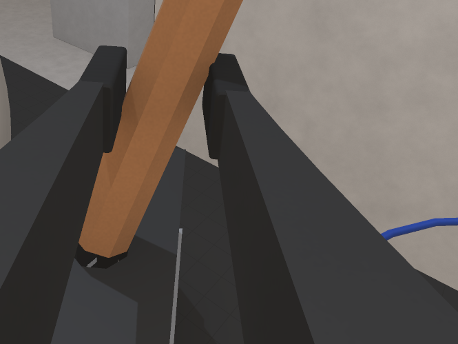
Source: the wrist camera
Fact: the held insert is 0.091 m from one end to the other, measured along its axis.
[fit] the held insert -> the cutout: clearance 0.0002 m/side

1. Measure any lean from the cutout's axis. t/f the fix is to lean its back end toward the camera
true
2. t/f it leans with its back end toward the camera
false
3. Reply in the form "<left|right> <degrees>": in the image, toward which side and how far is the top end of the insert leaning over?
right 21
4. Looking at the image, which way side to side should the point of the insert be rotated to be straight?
Right
